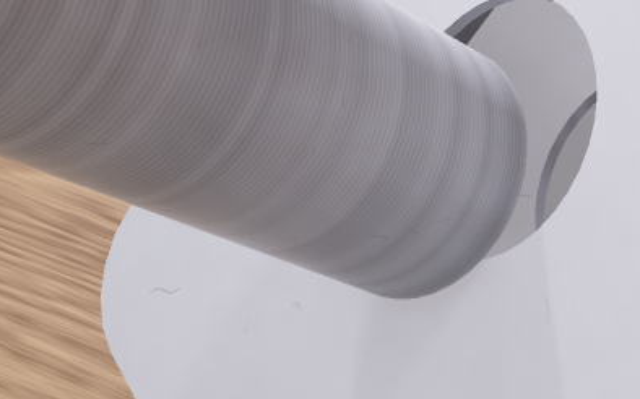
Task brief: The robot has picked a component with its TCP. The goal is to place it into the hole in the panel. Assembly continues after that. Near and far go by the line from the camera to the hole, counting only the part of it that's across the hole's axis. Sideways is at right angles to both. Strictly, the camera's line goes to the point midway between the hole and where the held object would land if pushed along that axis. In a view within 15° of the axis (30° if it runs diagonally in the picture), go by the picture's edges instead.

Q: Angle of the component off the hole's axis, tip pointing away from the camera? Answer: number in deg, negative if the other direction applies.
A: 5
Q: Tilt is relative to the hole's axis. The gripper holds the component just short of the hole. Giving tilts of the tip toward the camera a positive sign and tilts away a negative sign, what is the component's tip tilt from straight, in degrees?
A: -5°
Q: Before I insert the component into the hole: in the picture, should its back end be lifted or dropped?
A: Dropped
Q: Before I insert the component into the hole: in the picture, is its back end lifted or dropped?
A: Lifted
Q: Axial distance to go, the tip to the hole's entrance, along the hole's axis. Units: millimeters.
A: 2 mm
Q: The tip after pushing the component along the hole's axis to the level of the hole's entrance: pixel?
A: (430, 175)
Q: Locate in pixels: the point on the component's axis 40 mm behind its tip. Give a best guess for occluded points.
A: (143, 42)
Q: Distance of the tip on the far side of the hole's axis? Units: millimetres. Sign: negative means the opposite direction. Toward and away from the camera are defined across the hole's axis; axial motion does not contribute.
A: 6
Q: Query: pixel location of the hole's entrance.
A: (490, 126)
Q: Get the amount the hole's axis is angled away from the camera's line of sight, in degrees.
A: 48 degrees
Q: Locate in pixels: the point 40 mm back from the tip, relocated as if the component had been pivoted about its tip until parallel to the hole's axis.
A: (116, 47)
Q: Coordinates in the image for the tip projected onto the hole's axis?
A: (480, 122)
